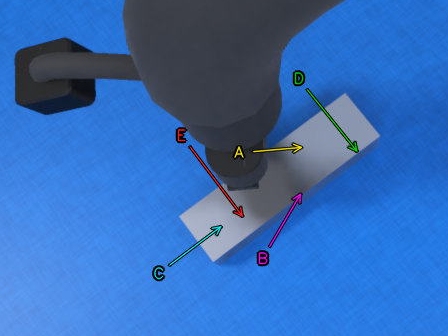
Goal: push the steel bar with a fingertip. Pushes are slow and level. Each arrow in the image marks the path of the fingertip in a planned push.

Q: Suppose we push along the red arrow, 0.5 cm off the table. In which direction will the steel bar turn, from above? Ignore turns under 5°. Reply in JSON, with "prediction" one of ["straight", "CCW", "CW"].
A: {"prediction": "CCW"}
